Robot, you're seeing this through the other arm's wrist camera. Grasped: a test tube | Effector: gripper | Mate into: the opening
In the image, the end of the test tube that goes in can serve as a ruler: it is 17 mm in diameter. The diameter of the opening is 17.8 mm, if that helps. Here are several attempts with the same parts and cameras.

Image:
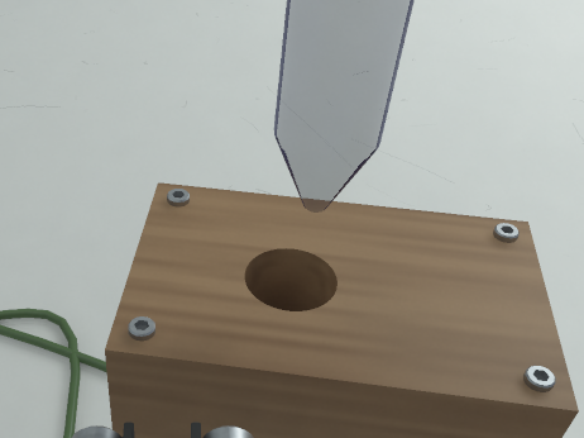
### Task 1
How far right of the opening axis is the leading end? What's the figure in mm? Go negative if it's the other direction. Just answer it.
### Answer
+2
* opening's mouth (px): (290, 278)
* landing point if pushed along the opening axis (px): (302, 279)

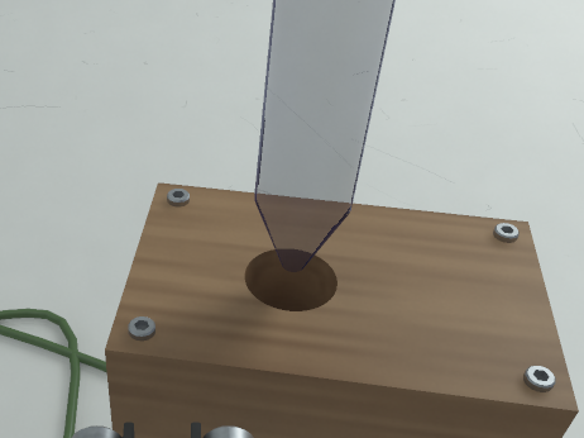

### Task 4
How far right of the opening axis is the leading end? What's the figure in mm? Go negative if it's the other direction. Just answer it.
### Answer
0

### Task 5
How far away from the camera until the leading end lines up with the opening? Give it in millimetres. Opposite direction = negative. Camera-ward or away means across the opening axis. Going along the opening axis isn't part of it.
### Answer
0
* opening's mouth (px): (290, 278)
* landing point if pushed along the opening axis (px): (290, 278)
